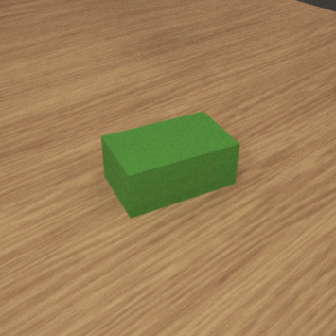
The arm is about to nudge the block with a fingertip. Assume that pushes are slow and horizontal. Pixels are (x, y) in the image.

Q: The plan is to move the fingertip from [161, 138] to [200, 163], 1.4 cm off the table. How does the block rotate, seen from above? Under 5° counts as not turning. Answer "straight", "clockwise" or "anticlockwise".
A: clockwise
